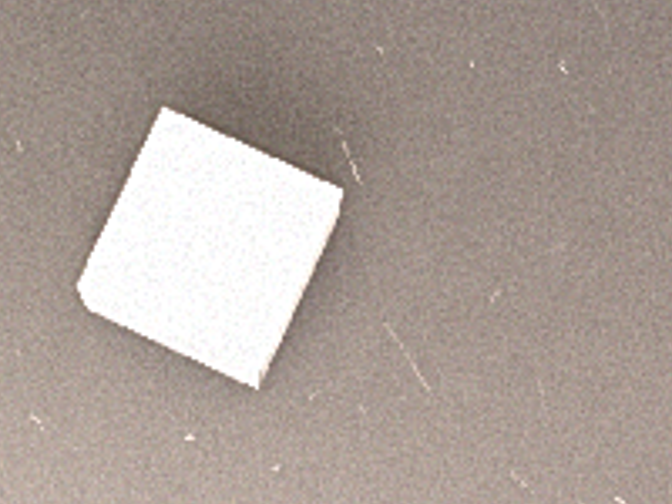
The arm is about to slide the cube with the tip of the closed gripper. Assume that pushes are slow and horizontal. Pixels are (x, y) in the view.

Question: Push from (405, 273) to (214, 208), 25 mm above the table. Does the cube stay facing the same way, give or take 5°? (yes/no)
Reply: no

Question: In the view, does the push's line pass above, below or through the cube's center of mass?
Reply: Above it

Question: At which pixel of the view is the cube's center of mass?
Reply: (211, 251)

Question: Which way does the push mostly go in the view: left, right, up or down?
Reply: left
